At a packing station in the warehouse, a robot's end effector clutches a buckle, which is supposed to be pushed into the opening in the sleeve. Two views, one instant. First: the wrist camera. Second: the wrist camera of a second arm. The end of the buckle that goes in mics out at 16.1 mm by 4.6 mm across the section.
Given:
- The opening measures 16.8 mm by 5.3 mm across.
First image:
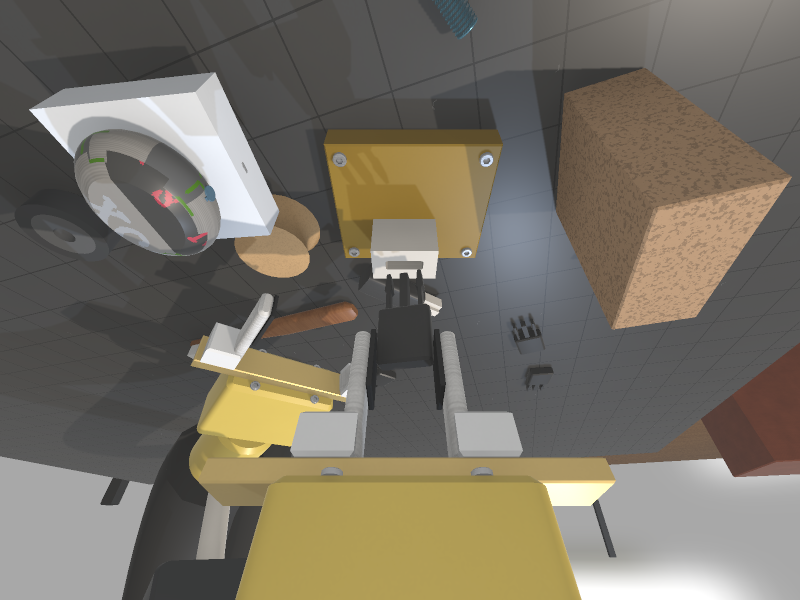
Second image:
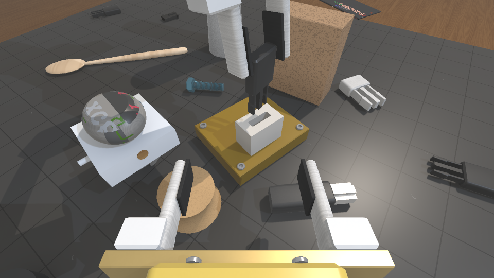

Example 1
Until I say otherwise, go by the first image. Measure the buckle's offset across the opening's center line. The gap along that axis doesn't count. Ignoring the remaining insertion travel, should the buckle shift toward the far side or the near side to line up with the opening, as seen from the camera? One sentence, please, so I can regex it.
It should shift toward the far side.
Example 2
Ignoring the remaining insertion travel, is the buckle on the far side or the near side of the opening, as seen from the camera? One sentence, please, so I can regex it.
It is on the near side.
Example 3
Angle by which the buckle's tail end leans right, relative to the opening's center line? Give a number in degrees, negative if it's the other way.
-0.1
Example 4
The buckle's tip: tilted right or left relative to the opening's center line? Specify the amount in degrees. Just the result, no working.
Right, 0.1°
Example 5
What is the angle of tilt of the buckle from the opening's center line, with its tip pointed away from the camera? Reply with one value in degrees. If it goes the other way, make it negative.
-2.8
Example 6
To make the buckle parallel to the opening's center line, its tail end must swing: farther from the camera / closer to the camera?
Closer
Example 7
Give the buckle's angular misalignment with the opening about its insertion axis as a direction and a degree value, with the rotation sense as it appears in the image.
anticlockwise 13.5 deg
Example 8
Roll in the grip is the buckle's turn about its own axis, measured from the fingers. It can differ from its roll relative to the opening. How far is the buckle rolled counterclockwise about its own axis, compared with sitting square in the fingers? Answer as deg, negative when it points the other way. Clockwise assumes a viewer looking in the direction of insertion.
13.5
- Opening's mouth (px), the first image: (404, 265)
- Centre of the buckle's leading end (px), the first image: (404, 275)
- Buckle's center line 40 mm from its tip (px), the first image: (405, 362)
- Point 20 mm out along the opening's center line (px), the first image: (404, 300)
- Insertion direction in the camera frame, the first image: [0.00, -0.79, 0.61]
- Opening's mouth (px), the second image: (259, 118)
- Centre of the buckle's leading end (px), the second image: (257, 107)
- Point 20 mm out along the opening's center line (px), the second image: (260, 95)
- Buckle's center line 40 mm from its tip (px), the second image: (261, 52)
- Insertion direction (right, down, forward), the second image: [0.02, 0.63, 0.77]
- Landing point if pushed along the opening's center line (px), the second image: (257, 116)
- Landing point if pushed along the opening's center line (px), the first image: (404, 261)
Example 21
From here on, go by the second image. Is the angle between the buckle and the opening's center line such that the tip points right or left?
Left
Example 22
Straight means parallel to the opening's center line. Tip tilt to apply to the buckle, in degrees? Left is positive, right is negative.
-1.8°
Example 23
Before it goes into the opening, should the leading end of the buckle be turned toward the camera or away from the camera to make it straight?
toward
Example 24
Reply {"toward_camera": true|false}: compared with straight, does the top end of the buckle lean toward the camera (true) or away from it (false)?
{"toward_camera": true}
